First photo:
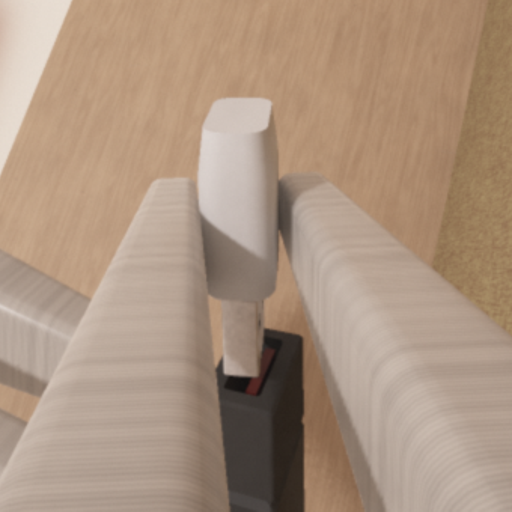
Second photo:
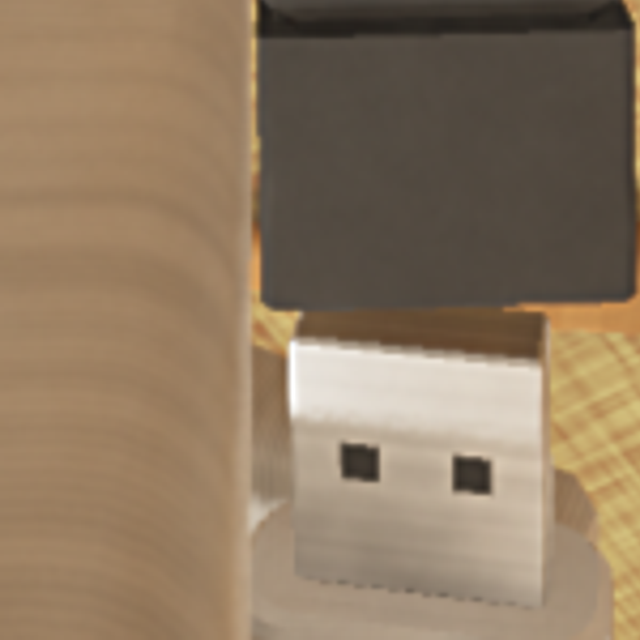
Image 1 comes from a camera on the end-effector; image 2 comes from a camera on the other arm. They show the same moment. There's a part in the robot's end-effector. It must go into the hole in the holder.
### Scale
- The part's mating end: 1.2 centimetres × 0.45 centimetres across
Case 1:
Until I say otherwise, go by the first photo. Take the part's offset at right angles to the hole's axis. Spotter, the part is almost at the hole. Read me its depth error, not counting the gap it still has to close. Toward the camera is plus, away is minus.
+0.8 mm
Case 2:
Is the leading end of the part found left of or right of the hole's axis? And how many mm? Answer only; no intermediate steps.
Left, 1.2 mm
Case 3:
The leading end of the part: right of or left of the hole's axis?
Left
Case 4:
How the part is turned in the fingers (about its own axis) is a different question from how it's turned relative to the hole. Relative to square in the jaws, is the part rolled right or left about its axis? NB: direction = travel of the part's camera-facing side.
Left
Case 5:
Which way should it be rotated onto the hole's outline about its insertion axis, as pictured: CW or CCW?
CW
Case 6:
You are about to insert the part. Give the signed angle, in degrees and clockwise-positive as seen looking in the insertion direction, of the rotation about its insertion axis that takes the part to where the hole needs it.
+12.4°
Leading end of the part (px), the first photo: [245, 347]
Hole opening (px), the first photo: [254, 363]
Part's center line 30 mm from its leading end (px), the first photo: [239, 137]
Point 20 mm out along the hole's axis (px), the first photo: [251, 228]
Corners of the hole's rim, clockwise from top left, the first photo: [250, 333], [284, 340], [259, 397], [222, 388]
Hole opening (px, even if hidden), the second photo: [441, 254]
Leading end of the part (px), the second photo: [420, 324]
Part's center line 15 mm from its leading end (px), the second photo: [425, 624]
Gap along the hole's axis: 2.9 mm
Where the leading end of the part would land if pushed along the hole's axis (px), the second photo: [419, 265]
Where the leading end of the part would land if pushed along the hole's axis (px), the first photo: [245, 366]
